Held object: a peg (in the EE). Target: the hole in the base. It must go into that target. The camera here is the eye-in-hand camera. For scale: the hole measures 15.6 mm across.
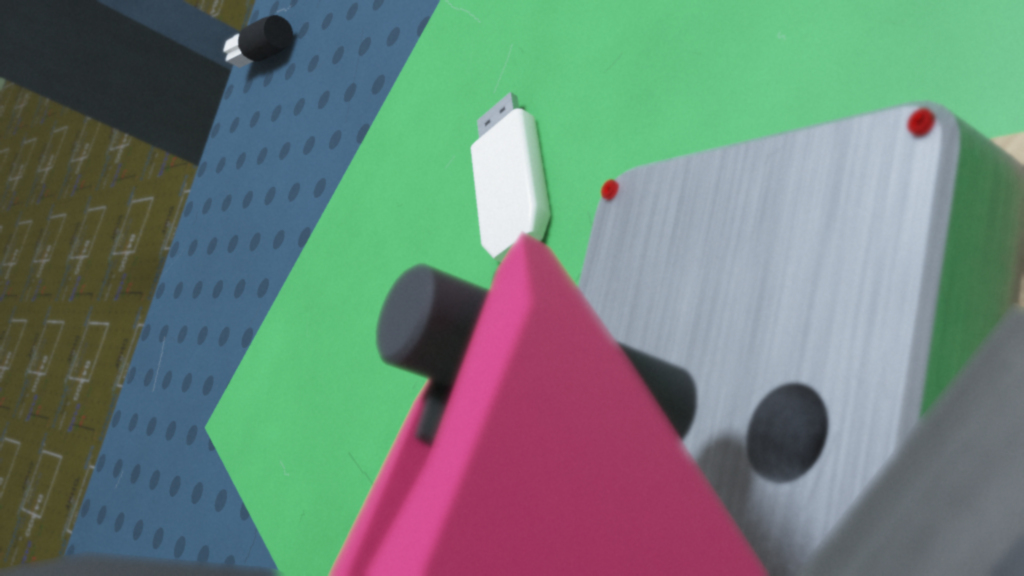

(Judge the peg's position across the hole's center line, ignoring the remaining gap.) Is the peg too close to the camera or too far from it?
Too far
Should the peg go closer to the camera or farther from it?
Closer
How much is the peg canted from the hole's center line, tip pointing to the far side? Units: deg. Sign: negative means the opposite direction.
-3.1
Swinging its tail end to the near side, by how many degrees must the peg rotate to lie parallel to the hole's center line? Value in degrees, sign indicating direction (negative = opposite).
3.1
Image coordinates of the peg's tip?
(668, 412)
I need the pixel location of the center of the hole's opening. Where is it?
(785, 432)
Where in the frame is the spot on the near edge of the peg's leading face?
(693, 422)
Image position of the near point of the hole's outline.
(824, 447)
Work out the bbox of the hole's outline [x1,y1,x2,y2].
[746, 382, 828, 483]
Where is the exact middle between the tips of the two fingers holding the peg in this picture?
(481, 322)
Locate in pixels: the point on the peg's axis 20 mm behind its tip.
(564, 373)
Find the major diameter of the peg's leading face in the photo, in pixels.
82
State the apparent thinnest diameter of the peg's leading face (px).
51
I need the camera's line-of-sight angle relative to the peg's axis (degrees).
51.5
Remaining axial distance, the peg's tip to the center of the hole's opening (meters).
0.0137 m
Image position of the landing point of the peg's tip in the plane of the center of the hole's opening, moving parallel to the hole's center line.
(730, 435)
